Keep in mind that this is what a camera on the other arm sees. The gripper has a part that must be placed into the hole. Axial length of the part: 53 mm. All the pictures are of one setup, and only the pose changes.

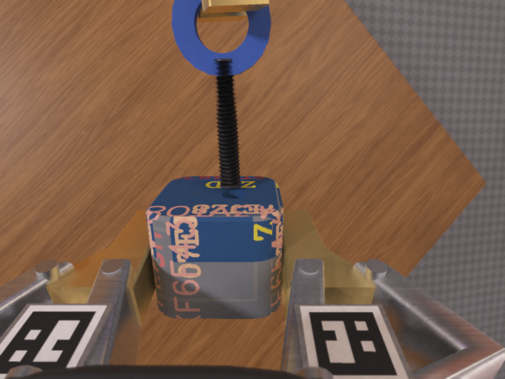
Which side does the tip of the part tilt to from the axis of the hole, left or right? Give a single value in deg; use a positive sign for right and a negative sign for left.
1.2

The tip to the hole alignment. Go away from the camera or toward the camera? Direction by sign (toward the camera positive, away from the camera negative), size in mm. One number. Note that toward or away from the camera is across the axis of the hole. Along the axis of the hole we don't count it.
4.0
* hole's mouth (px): (234, 194)
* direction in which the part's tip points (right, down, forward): [0.03, 0.95, 0.32]

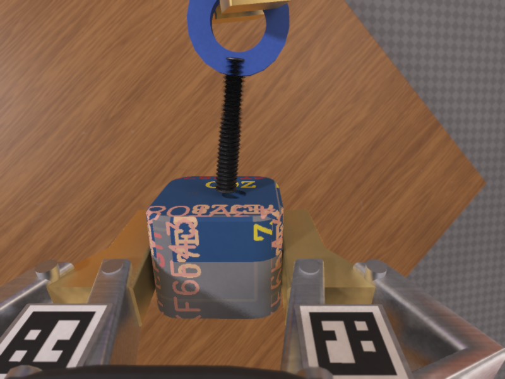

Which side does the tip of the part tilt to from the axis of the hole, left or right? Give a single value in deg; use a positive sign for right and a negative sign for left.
-6.1

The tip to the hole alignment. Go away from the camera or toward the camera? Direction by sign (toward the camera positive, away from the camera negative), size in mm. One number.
-0.5
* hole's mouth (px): (234, 194)
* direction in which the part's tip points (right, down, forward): [-0.10, 0.96, 0.27]
